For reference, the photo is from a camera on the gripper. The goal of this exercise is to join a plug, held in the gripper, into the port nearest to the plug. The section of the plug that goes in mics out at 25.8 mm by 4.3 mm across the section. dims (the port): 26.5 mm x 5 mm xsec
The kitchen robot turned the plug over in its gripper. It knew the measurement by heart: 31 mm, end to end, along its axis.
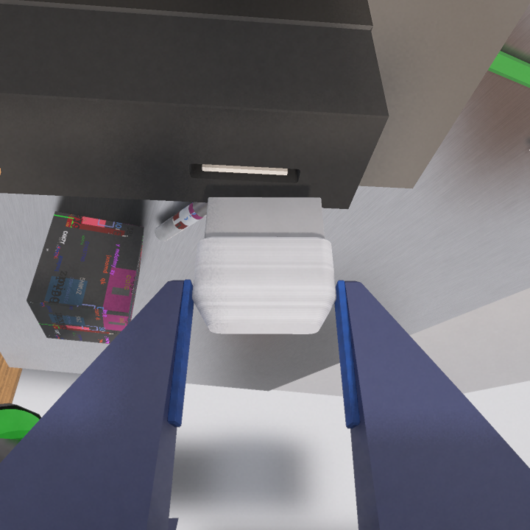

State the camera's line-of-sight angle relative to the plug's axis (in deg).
51 deg
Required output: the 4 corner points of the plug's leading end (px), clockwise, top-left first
(207, 196), (321, 196), (318, 208), (210, 208)
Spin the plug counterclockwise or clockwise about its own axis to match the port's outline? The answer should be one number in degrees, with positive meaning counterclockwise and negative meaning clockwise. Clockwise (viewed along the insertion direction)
-4
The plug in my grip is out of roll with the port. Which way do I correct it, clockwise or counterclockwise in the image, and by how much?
Clockwise, by 4°.
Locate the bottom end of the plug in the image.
(264, 202)
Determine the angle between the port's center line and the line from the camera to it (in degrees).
48 deg
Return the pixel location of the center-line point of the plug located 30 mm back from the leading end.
(264, 324)
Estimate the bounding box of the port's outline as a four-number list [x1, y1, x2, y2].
[188, 163, 300, 183]
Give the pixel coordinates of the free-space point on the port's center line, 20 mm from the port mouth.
(242, 244)
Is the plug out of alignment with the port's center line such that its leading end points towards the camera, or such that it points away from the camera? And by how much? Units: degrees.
Away, 2 deg
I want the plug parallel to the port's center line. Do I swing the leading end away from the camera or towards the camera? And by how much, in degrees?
Towards, 2 deg
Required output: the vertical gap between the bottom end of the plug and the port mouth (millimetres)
8.3 mm
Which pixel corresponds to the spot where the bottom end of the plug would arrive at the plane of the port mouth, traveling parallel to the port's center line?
(264, 175)
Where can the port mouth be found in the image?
(244, 173)
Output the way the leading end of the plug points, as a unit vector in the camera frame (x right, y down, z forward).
[0.01, -0.87, 0.49]
